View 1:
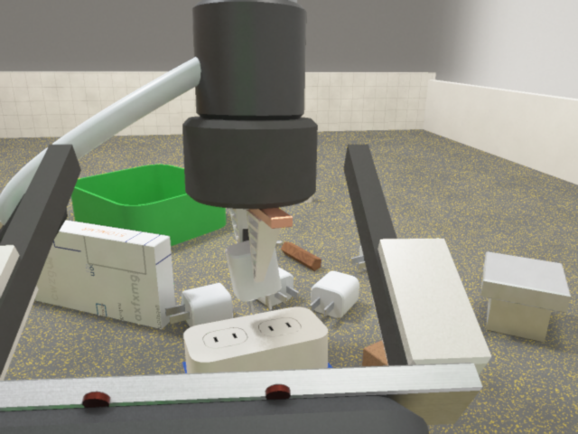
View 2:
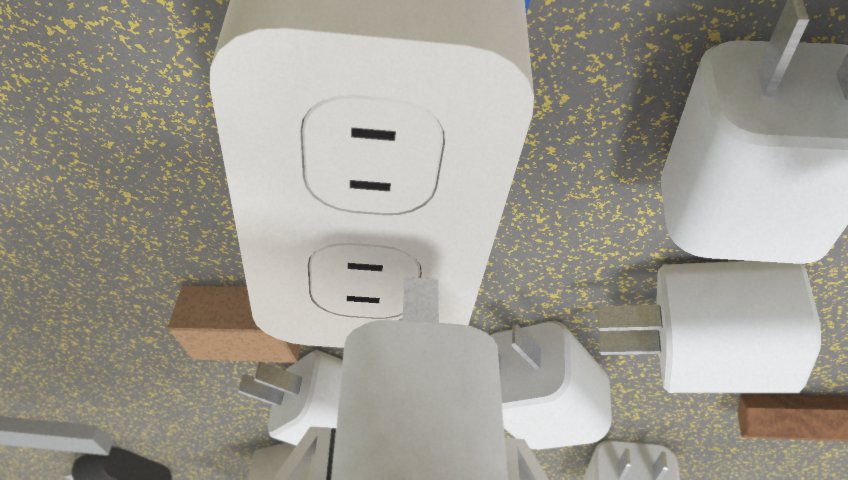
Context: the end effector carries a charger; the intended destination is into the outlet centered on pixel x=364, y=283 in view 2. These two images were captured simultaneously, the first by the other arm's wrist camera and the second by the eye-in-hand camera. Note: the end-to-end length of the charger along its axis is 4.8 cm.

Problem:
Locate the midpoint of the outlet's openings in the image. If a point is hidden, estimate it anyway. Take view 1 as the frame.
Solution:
x=279, y=326
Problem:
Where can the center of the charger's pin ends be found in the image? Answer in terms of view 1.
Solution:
x=261, y=310
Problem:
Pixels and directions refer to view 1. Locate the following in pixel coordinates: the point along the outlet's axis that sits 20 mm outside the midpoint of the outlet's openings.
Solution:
x=279, y=300
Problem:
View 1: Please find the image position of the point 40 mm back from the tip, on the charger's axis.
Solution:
x=251, y=258
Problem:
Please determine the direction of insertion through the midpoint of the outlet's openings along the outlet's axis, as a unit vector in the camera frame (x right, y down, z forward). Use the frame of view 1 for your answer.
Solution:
[0.02, 0.96, 0.27]
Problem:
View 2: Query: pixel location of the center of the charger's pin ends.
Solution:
x=417, y=300
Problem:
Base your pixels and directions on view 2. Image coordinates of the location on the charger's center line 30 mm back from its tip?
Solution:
x=415, y=445
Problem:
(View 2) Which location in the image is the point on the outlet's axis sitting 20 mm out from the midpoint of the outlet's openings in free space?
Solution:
x=356, y=371
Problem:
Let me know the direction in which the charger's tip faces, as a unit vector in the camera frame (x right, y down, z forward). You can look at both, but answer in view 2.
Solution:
[0.00, -0.73, 0.69]
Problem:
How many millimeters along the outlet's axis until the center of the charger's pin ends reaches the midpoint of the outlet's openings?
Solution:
9.1 mm
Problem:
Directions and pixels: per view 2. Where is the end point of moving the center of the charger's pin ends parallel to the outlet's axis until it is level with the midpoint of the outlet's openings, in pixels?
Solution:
x=418, y=261
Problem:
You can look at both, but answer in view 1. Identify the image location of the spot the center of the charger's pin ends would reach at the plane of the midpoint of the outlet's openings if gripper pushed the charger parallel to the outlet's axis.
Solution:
x=261, y=322
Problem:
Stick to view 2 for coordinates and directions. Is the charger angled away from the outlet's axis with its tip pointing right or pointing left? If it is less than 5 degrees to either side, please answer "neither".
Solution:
neither
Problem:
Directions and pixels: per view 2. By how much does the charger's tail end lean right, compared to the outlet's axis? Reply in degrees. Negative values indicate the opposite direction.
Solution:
0
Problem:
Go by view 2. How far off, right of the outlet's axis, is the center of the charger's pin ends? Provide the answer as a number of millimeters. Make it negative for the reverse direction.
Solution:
10.9
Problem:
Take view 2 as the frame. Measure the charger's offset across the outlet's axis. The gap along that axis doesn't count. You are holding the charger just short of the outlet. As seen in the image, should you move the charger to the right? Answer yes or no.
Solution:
No
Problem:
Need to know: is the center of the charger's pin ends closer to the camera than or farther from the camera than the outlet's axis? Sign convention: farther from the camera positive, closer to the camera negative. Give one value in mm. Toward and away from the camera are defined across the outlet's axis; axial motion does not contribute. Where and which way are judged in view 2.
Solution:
-9.5
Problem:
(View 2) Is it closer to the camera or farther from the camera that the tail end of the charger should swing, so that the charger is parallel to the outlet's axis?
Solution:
Farther
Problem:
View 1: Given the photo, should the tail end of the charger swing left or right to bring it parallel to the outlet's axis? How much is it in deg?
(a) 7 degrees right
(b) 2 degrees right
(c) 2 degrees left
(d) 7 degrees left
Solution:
a
